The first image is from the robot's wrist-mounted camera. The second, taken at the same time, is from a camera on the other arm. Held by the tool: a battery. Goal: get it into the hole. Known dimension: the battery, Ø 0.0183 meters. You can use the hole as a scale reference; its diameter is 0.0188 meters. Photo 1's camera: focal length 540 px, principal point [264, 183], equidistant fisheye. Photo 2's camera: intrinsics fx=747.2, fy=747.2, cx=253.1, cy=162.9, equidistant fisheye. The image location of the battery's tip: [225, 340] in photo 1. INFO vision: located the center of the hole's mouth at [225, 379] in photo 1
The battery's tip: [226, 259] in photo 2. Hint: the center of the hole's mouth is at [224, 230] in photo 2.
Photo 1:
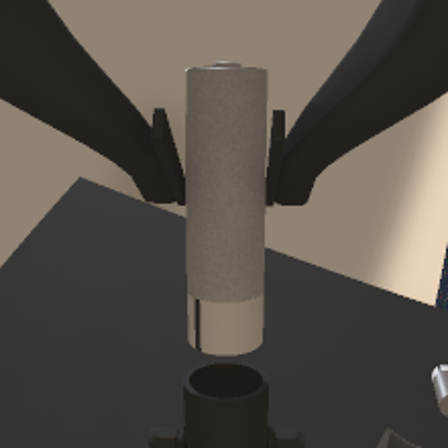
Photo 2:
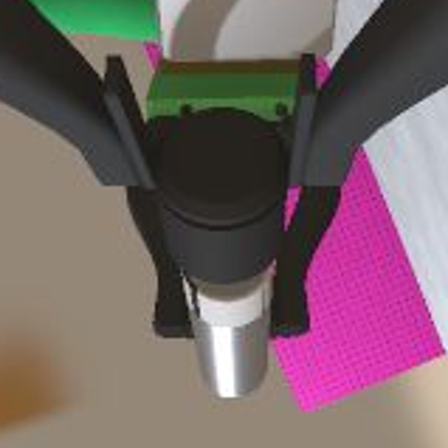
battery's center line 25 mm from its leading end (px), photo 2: [230, 309]
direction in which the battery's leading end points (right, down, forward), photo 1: [-0.02, 0.99, 0.15]
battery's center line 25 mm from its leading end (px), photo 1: [225, 242]
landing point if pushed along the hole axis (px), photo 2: [224, 230]
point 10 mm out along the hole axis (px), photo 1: [225, 344]
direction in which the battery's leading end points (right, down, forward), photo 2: [0.00, -0.57, -0.82]
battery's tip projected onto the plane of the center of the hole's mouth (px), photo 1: [226, 379]
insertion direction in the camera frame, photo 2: [0.00, -0.58, -0.82]

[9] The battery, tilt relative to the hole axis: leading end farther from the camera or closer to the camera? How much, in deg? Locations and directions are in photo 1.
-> 1° farther

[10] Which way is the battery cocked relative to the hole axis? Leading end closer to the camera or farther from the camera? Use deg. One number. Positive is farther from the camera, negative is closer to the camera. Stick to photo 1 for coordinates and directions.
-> +1
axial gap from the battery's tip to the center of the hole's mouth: 11.1 mm
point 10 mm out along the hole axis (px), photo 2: [226, 256]
